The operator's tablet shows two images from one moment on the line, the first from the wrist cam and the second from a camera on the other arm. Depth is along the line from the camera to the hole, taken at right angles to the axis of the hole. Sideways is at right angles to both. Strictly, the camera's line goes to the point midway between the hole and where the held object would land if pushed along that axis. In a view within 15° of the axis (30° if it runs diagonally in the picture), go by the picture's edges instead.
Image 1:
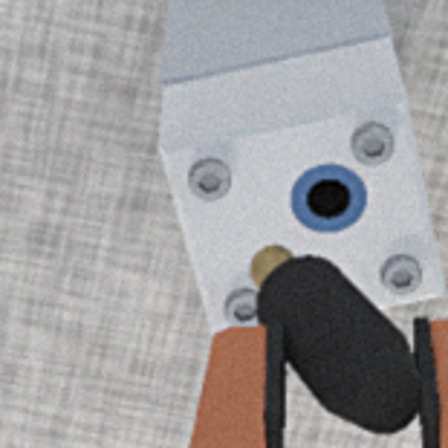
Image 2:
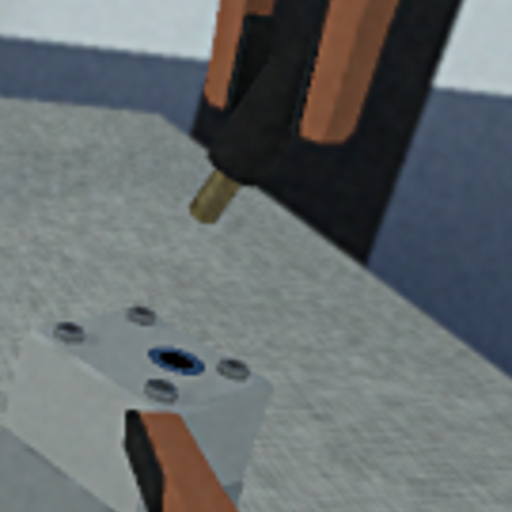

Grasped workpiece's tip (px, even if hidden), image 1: (270, 264)
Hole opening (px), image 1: (328, 198)
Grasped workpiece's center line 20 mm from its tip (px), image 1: (331, 334)
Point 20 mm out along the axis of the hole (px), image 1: (339, 274)
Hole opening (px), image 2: (176, 360)
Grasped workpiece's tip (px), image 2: (200, 217)
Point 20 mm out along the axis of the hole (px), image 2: (207, 258)
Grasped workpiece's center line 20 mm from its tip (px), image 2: (264, 125)
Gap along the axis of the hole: 24 mm
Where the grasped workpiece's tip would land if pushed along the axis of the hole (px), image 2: (164, 337)
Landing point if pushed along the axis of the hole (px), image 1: (264, 173)
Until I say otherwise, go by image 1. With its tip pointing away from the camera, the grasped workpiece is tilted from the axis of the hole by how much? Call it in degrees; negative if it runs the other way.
5
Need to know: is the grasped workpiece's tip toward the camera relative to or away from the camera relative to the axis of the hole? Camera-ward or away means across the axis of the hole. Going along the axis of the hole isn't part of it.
Toward
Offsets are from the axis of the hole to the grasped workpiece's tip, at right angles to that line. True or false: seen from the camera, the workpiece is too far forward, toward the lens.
True
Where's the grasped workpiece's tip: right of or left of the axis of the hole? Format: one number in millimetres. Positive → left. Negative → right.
8
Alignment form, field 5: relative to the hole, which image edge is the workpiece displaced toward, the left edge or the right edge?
Left edge
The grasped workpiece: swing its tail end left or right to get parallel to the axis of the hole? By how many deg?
17° left
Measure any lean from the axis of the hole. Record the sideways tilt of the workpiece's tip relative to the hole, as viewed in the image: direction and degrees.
Left, 17°
